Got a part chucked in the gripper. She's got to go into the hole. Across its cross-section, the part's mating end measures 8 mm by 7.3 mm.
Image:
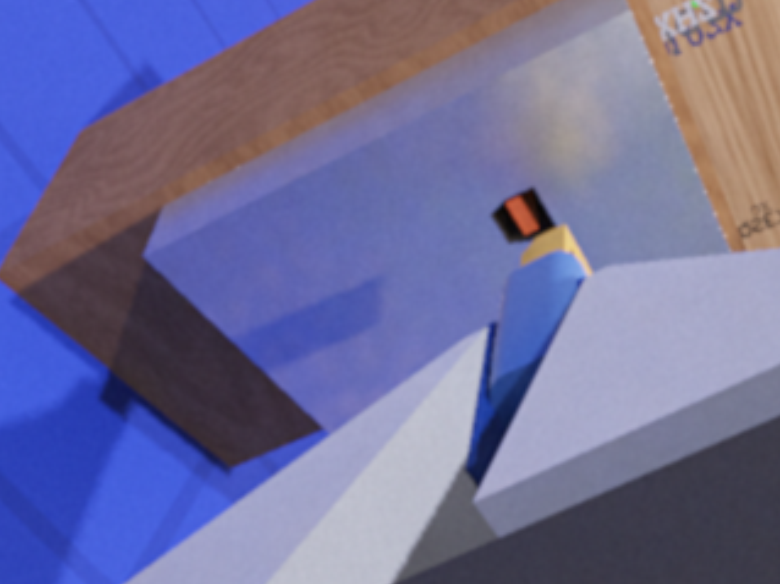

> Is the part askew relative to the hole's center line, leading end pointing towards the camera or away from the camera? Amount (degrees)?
15 deg away
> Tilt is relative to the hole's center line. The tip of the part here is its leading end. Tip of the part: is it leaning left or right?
Right.
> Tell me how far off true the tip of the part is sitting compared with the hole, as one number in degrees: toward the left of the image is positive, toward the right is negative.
-5°
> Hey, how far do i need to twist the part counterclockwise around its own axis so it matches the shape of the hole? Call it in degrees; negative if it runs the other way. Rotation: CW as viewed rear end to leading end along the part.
-2
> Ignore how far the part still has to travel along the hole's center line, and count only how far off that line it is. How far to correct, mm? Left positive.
3.7 mm
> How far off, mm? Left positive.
-3.7 mm
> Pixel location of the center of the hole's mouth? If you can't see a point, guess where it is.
[522, 219]
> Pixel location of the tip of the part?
[554, 259]
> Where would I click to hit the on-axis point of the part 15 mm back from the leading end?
[553, 306]
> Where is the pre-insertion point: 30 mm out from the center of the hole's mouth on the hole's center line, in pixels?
[540, 358]
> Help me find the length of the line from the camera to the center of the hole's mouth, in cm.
13.0 cm
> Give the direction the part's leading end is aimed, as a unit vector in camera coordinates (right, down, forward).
[0.01, -0.50, 0.87]
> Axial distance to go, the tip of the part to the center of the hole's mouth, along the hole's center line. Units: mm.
11.2 mm
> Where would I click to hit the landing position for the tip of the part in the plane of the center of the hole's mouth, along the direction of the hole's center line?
[547, 213]
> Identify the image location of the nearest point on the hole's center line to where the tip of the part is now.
[528, 265]
